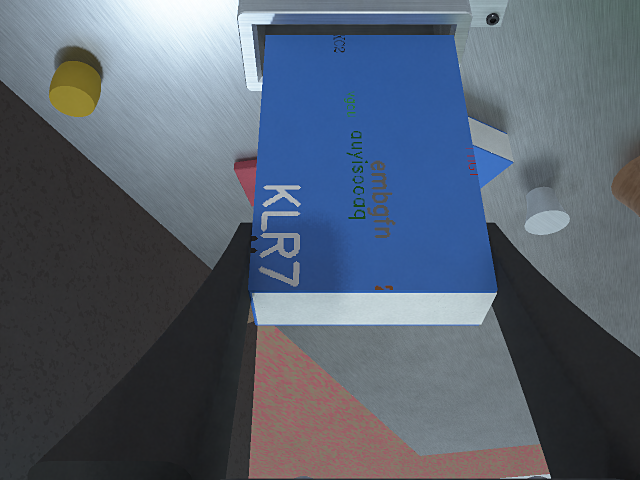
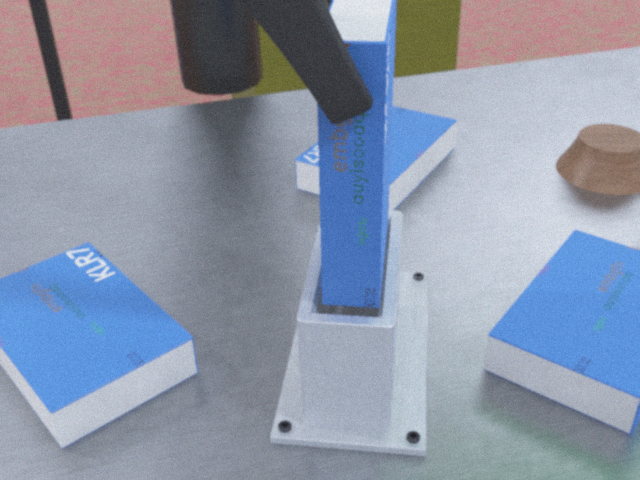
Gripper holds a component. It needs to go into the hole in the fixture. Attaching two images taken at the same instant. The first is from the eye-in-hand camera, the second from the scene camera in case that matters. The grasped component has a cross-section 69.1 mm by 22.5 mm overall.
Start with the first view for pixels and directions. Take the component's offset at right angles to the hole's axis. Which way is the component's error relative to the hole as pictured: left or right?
Right
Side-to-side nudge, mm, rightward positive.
-2.0 mm
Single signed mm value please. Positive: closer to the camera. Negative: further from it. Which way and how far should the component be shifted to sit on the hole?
1.4
